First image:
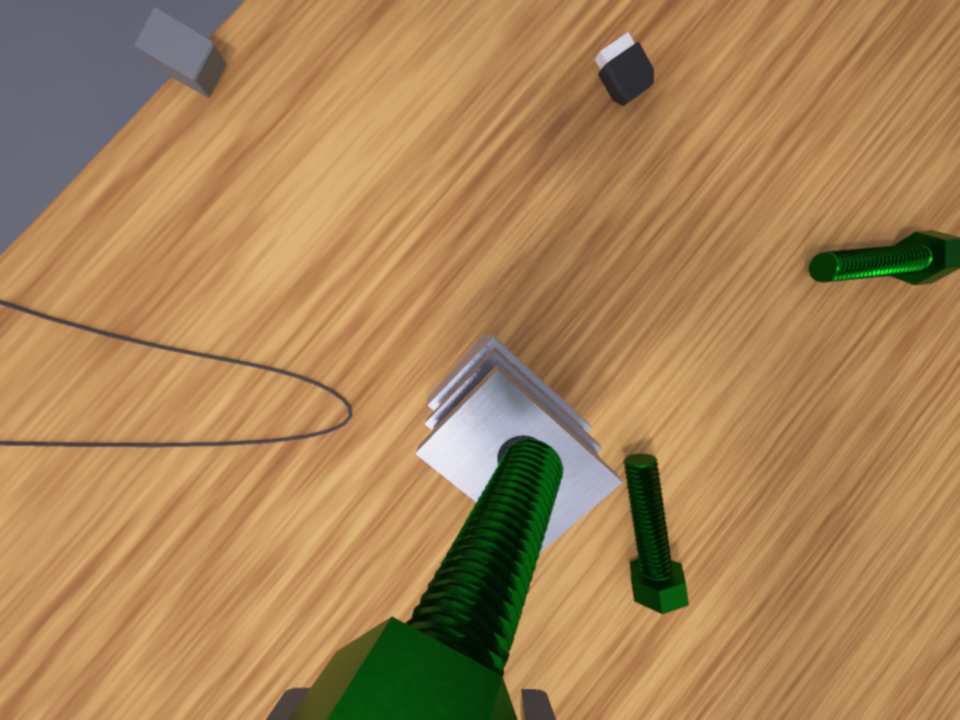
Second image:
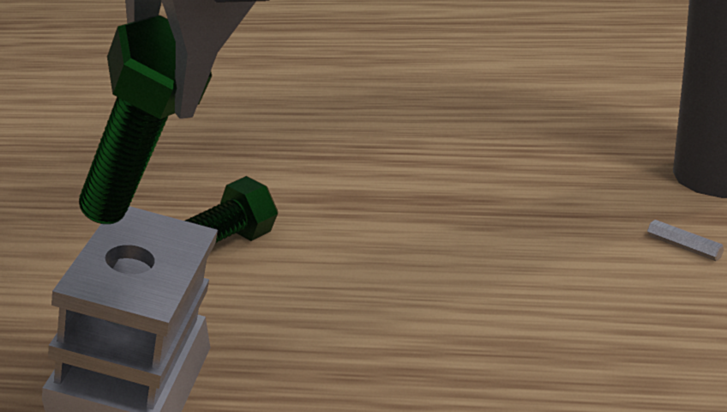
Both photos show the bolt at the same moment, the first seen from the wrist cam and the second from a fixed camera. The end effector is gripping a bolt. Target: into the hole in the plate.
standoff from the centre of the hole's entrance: 30.0 mm
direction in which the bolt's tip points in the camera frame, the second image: [-0.42, 0.59, 0.69]
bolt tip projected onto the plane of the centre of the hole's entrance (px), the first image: (523, 425)

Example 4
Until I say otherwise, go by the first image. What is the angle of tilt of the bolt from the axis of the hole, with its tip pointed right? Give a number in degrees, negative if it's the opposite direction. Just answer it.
20.2

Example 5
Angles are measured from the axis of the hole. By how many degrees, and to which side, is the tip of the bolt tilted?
20.2° to the right
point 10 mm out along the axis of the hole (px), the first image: (525, 471)
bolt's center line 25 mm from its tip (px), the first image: (512, 512)
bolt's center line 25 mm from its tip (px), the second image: (118, 167)
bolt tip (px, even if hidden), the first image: (533, 464)

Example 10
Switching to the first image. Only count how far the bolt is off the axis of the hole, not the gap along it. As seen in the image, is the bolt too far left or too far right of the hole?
Too far right

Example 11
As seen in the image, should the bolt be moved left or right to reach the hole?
Left
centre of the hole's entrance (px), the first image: (522, 458)
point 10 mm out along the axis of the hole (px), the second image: (132, 240)
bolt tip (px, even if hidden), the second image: (102, 206)
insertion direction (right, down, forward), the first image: [0.00, -0.28, 0.96]
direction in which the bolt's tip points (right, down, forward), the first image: [0.35, -0.30, 0.89]
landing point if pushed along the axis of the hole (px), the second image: (96, 265)

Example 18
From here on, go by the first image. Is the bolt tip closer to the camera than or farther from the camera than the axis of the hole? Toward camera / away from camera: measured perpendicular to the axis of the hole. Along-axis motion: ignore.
closer
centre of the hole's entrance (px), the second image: (130, 259)
